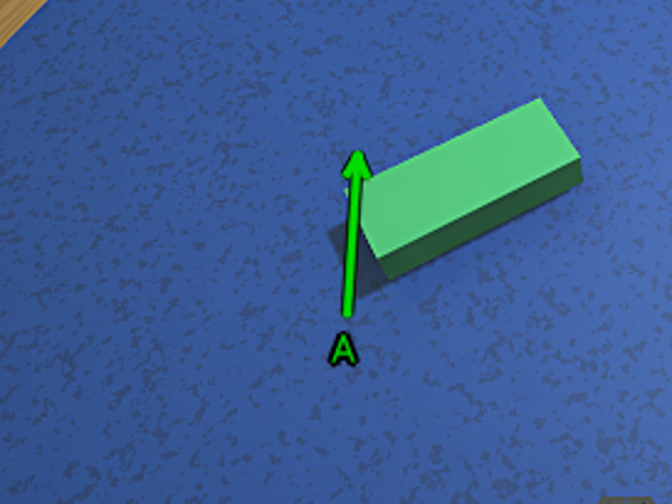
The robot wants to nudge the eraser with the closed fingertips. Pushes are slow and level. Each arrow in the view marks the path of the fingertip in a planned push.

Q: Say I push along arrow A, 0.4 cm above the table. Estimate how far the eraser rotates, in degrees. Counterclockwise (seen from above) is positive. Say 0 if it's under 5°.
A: -22
